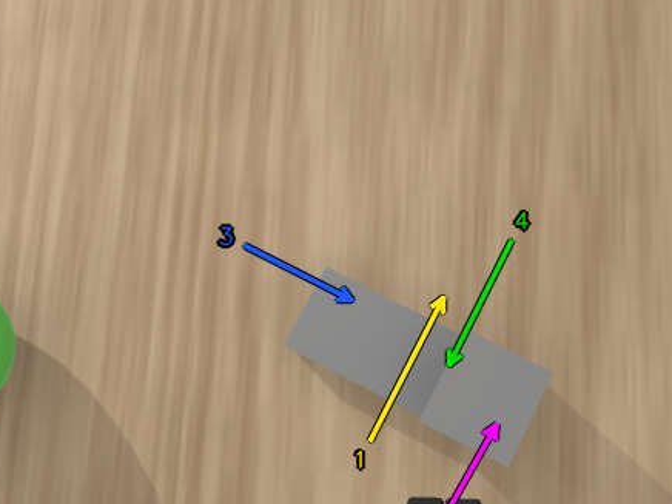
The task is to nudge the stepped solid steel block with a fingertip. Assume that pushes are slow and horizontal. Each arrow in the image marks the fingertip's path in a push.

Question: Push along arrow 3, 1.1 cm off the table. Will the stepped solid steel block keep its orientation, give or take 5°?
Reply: Yes.
